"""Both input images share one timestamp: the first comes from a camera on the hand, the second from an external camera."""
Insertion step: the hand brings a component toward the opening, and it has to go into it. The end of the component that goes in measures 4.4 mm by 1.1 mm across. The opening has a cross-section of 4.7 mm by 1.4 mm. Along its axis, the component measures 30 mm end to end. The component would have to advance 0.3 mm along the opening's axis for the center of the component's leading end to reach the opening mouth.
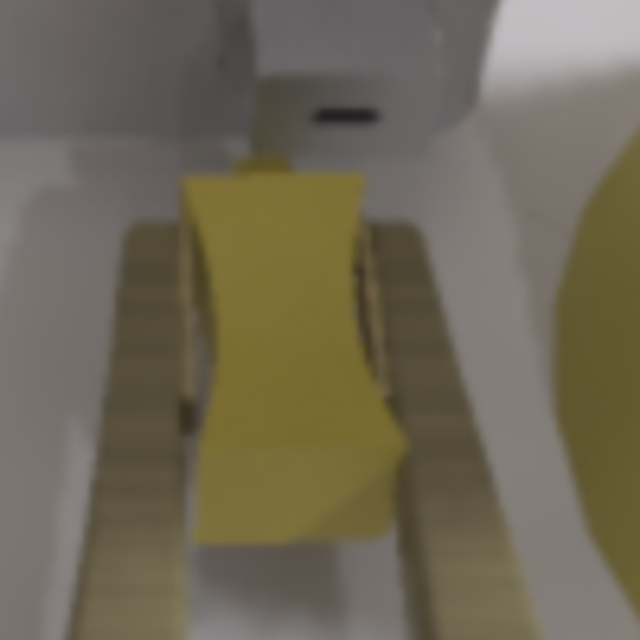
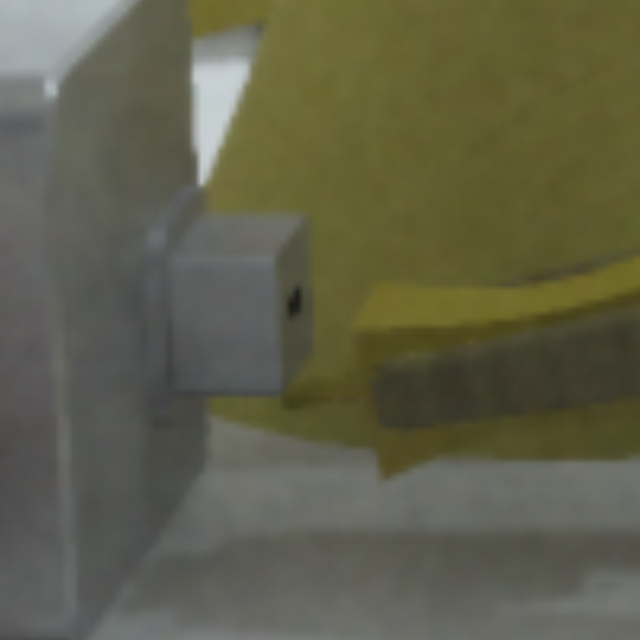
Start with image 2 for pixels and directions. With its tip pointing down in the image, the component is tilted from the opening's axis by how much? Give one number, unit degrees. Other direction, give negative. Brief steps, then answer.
Tip at (288, 396)
10 mm back along its center line: (428, 373)
If it were straight, that would be at (430, 395)
The difference has a component of 22.5 px up in the image
At about 14.52 px/mm, that's 22.5 / 14.52 = 1.5 mm
Its back end leans asin(1.5 / 10) = 9° that way, so its tip points down in the image
=> +9

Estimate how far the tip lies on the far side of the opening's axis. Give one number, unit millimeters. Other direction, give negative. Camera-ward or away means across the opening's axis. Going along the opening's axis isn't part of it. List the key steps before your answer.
Image 2: tip at (288, 396), opening at (295, 303)
Image 1: tip at (262, 161), opening at (345, 117)
Let g be the gap along the axis, d the offset away from image 2's camera, and s the offset downward in image 2
s ≈ 6.4 mm
In image 2 it looks -0.5 mm out along the axis: 0.98 g + 0.18 d = -0.5
In image 1 it looks -6.5 mm across the axis (right is positive): 0.92 d - 0.4 s = -6.5
Solving: g = 0.3 mm, d = -4.3 mm
=> -4.3
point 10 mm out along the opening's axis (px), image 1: (356, 233)
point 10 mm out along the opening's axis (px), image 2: (436, 303)
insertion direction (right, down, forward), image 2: [-0.99, 0.01, 0.12]
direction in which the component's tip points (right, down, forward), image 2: [-0.98, 0.17, 0.13]
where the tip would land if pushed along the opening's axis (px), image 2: (284, 396)
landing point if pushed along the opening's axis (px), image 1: (262, 159)
